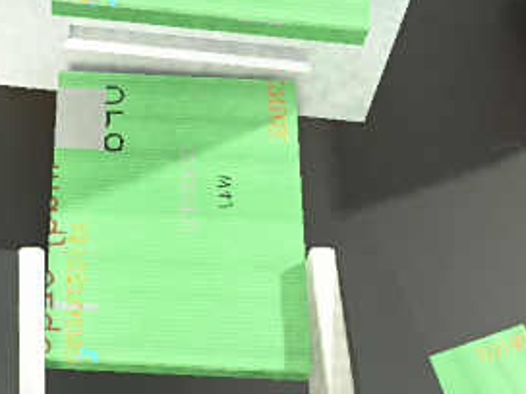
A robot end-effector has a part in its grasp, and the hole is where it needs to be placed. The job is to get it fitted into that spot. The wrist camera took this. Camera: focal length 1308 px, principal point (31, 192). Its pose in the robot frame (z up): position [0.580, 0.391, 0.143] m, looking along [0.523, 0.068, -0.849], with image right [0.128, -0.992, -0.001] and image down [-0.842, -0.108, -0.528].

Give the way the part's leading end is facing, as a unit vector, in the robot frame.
[1.00, 0.07, 0.03]

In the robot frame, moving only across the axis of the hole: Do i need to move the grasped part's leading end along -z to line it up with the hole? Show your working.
Move right ≈ 1.0 mm, along [0.00, -1.00, 0.04]
Move farther from the camera ≈ -2.7 mm, along [0.00, -0.04, -1.00]
z: 1.0 × 0.04 + -2.7 × -1.0 = 2.7 mm
Final answer: No

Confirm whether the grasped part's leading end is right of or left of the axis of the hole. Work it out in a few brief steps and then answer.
Leading end at (175, 80), hole at (187, 48)
Gap along the axis ≈ 2.1 mm
Pushed straight in, it lands at (176, 64)
Its miss has a component of 9.4 px left
Scale that way ≈ 9.81 px/mm
Offset = 9.4 / 9.81 = 1.0 mm
Final answer: Left

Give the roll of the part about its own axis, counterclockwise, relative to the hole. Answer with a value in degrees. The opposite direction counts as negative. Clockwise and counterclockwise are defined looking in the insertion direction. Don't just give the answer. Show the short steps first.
Across its leading end, its midline runs from (58, 75) to (292, 85)
Matched to the hole, that would run from (58, 75) to (292, 85)
So it's rolled about 0°
Final answer: 0

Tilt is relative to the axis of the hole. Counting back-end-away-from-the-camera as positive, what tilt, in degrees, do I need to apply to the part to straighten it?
-2 degrees

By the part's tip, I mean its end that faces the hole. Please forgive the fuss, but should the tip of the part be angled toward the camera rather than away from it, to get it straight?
No

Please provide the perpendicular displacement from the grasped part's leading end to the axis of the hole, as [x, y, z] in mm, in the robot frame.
[0.0, -0.8, 2.8]

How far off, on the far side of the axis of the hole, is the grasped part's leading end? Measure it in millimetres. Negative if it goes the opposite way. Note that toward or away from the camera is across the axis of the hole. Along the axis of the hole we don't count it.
2.7

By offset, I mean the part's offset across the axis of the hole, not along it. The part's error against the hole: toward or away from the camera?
Away

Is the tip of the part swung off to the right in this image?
No.

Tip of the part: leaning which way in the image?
Left

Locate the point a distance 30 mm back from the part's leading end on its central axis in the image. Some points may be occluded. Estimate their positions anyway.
(175, 350)

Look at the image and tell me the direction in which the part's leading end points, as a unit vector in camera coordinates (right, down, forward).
[0.05, -0.86, 0.50]

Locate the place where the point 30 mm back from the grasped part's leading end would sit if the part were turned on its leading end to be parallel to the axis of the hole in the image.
(152, 344)
